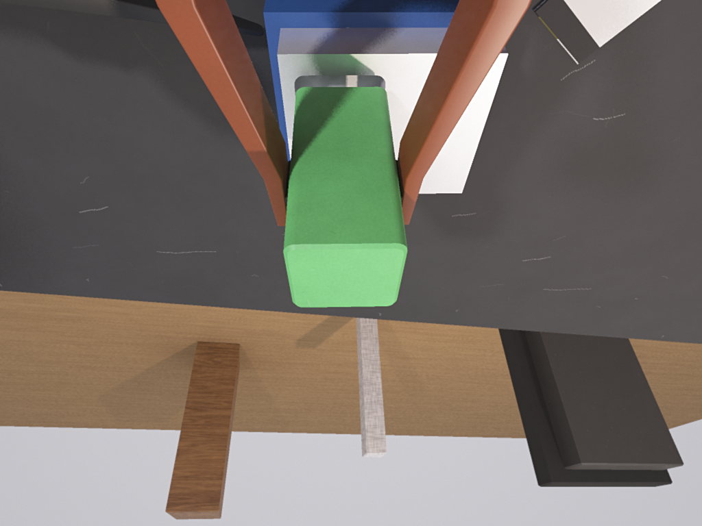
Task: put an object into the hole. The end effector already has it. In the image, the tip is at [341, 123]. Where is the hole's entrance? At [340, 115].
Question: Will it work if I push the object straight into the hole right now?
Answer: Yes. It's lined up and straight, so guide it straight in.
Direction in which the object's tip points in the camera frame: [-0.02, -0.82, 0.58]
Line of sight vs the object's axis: 37.2 degrees
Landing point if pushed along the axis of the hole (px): [341, 115]
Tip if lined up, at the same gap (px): [340, 124]
